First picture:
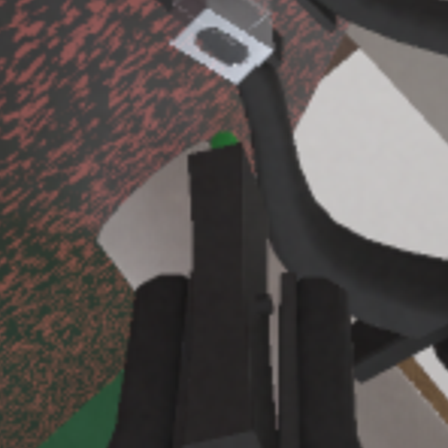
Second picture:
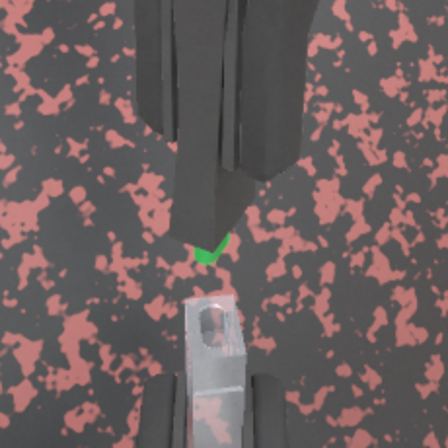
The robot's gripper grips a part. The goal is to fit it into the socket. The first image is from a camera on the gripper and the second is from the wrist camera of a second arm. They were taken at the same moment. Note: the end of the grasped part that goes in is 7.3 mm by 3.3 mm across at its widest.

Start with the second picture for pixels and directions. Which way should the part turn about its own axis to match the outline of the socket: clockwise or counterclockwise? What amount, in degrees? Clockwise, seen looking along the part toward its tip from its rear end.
counterclockwise, 34°
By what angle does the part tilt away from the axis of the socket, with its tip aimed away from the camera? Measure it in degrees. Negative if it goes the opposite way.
-1
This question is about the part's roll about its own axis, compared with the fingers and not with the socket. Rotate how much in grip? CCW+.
-15°
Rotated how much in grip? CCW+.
+15°
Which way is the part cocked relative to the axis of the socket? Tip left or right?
left
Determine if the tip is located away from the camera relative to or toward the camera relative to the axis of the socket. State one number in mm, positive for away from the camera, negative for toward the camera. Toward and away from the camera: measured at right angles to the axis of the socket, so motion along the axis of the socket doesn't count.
-1
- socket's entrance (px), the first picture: (222, 47)
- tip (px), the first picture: (228, 151)
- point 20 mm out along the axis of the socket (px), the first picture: (222, 159)
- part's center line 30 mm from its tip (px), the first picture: (233, 369)
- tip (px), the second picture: (212, 248)
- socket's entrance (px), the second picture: (214, 325)
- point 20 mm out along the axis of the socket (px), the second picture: (215, 227)
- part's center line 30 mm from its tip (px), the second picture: (221, 61)
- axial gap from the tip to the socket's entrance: 17 mm
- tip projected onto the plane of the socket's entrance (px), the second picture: (211, 333)
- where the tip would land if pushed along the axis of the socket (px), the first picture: (226, 54)
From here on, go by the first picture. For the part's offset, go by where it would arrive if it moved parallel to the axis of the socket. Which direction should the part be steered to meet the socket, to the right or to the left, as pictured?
It should be steered to the left.
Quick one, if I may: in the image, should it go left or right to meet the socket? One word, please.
left
